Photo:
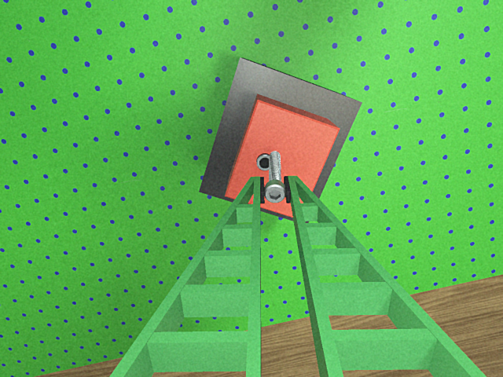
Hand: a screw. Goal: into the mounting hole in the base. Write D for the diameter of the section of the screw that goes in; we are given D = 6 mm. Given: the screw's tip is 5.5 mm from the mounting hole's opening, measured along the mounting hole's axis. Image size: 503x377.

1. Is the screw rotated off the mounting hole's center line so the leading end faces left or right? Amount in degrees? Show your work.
Leading end at [274, 155]
30 mm back along its center line: [274, 183]
If it were straight, that would be at [278, 174]
The difference has a component of 5.0 px left
At about 2.21 px/mm, that's 5.0 / 2.21 = 2.3 mm
Its rear end leans asin(2.3 / 30) = 4° that way, so its leading end points right
So: Right, 4 degrees
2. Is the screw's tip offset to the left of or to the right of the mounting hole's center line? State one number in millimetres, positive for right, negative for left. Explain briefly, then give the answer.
Leading end at [274, 155], mounting hole at [265, 163]
Gap along the axis ≈ 5.5 mm
Pushed straight in, it lands at [274, 153]
Its miss has a component of 10.7 px right
Scale that way ≈ 1.81 px/mm
Offset = 10.7 / 1.81 = 5.9 mm
So: 5.9
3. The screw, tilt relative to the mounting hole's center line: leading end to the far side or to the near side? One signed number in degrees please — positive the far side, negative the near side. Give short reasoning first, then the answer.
If it were straight, the screw would be seen about 16° from end-on
It's seen about 25° from end-on
Its rear end leans 25 - 16 = 9° to the far side, so its leading end points to the near side
So: -9
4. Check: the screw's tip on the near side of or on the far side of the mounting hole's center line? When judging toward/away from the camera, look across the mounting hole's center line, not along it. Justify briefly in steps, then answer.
Leading end at [274, 155], mounting hole at [265, 163]
Gap along the axis ≈ 5.5 mm
Pushed straight in, it lands at [274, 153]
Its miss has a component of 8.5 px to the near side
Scale that way ≈ 1.73 px/mm
Offset = 8.5 / 1.73 = 4.9 mm
So: Near side
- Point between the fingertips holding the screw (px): [273, 181]
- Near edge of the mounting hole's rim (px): [264, 157]
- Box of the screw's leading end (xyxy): [269, 150, 280, 160]
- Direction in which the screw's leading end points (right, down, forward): [0.05, -0.48, 0.88]
